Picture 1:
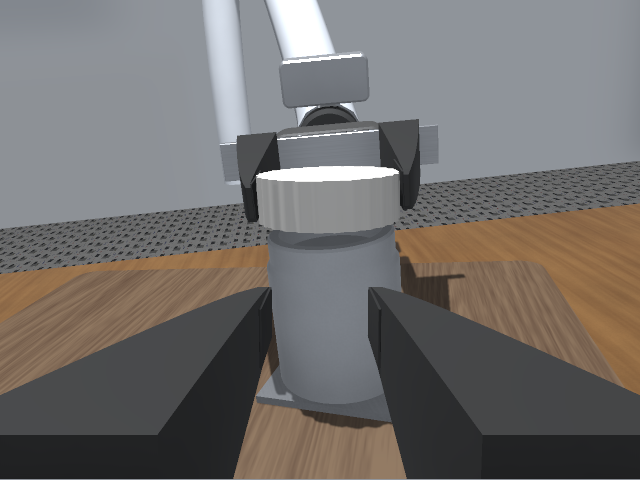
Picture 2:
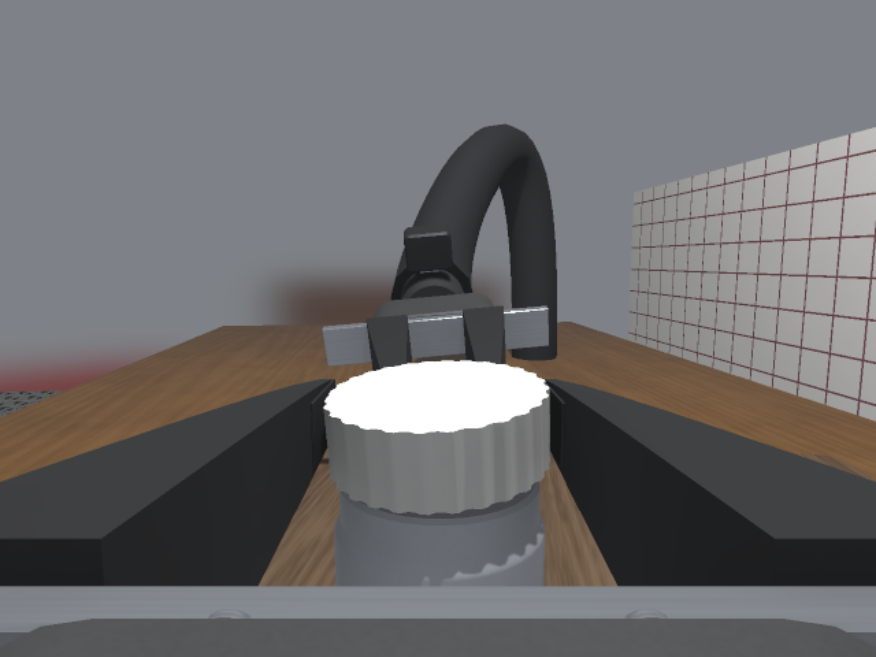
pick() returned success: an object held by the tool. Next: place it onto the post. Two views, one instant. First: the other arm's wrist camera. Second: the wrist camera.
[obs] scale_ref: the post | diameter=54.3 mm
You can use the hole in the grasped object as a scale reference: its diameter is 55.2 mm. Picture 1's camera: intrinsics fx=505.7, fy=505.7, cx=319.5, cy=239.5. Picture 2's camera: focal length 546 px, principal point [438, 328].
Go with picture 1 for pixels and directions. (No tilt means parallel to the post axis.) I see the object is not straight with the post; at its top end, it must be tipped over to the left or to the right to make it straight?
It must be tipped to the left.

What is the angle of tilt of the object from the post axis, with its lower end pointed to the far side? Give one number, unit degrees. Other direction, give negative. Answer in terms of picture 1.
-4

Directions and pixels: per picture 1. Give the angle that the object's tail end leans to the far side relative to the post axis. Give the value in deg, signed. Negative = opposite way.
4
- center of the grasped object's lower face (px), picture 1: [329, 218]
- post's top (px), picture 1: [330, 229]
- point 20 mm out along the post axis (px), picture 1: [326, 183]
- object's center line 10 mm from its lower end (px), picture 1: [328, 194]
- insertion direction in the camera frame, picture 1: [0.09, 0.95, 0.30]
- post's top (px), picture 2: [439, 474]
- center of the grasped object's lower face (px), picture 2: [440, 456]
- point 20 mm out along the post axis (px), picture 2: [439, 403]
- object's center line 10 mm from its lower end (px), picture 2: [437, 422]
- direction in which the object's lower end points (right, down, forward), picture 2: [0.06, 0.98, 0.20]
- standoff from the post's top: 5.1 mm
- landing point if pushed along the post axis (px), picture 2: [440, 474]
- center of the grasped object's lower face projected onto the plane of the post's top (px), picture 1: [330, 229]

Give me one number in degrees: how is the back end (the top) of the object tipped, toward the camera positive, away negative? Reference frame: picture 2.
+5°

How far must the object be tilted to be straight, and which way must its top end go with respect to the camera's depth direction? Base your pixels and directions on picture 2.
5 degrees, top end away from the camera
